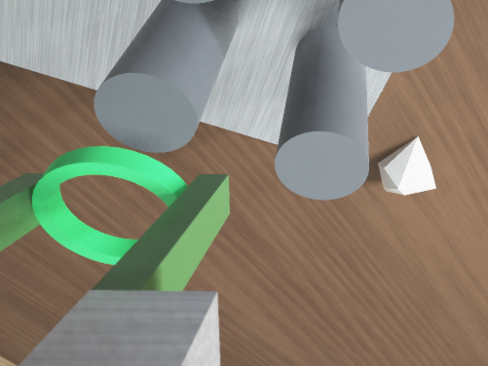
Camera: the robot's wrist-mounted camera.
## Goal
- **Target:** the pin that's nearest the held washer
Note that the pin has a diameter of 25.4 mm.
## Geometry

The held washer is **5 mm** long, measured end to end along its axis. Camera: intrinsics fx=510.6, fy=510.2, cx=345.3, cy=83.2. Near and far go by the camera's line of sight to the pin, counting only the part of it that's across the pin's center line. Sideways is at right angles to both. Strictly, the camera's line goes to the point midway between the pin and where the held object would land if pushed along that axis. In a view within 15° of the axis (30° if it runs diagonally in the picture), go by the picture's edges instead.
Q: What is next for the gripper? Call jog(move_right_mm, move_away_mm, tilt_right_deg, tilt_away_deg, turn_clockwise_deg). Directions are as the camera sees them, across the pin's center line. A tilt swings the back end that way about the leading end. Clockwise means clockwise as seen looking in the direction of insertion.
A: jog(-4.1, -6.0, 0, 0, 0)
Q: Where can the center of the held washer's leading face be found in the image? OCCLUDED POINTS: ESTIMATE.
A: (122, 201)
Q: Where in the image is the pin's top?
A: (146, 115)
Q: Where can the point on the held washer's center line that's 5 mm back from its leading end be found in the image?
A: (113, 218)
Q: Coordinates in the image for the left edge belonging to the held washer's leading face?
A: (46, 172)
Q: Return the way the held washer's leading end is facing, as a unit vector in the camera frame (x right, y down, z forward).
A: [0.02, -0.57, 0.82]
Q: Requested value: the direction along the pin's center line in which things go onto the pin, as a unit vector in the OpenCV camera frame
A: [0.02, -0.57, 0.82]
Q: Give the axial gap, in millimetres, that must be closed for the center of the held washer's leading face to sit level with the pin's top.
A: 21.7 mm
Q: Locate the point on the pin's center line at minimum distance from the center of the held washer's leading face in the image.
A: (112, 177)
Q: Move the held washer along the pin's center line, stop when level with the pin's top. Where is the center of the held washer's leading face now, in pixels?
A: (153, 137)
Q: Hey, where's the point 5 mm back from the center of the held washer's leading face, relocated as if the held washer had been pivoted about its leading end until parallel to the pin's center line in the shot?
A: (113, 218)
